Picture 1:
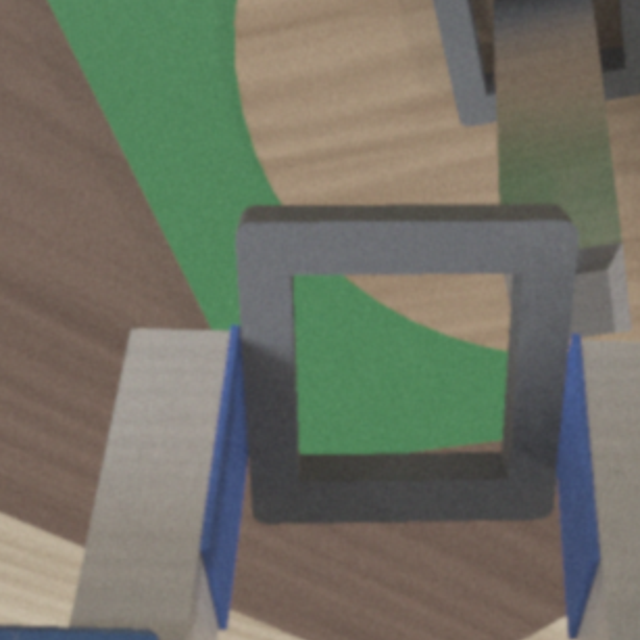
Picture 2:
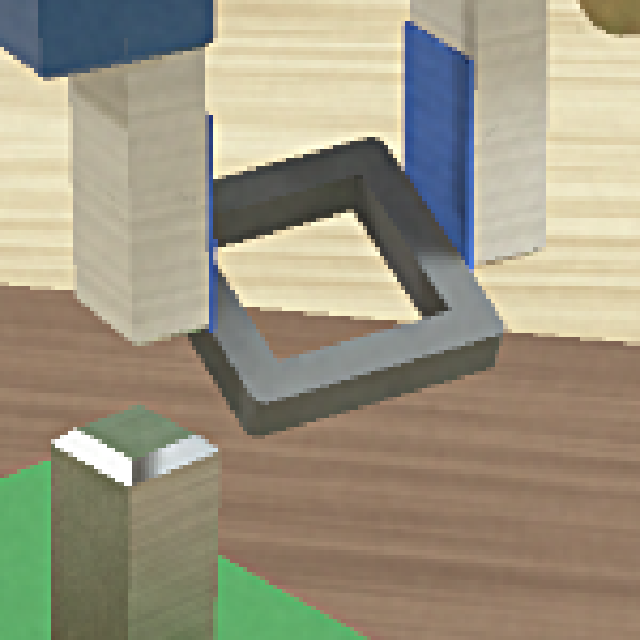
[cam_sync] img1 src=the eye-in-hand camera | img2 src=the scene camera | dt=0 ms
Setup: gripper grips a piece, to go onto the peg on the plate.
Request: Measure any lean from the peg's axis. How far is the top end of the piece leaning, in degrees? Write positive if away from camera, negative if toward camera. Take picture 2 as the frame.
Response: -22°
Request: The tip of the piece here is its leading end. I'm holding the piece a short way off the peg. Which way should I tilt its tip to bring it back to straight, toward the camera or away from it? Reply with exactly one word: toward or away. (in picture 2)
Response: toward
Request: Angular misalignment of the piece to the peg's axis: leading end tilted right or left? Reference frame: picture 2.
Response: Left
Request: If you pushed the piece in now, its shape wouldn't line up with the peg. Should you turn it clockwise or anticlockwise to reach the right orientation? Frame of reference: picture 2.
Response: Turn it anticlockwise.
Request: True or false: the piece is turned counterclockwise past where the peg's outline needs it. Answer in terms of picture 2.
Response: False
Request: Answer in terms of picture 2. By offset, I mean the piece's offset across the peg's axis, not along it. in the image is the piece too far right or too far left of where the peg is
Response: too far right
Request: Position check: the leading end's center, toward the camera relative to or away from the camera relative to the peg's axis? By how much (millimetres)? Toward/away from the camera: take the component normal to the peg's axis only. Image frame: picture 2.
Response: Away, 3 mm
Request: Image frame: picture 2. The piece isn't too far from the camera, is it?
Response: Yes, it is.
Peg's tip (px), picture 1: (569, 308)
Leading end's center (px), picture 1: (402, 358)
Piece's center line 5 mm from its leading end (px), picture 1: (405, 379)
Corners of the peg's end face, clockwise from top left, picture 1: (520, 283), (607, 269), (615, 332), (532, 344)
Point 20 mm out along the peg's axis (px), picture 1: (580, 458)
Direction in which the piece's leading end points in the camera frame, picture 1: [-0.05, -0.50, 0.86]
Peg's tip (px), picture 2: (135, 431)
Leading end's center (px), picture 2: (311, 302)
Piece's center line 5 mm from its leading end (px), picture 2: (318, 270)
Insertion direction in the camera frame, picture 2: [0.01, 0.91, 0.41]
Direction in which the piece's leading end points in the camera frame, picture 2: [-0.08, 0.68, 0.73]
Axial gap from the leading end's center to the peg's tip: 13 mm
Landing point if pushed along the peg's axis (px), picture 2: (307, 422)
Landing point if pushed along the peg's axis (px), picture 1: (406, 260)
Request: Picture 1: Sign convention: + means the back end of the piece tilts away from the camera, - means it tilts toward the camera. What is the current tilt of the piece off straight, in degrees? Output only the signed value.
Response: -23
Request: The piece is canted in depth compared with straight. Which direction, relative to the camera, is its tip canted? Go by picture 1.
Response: Away from the camera
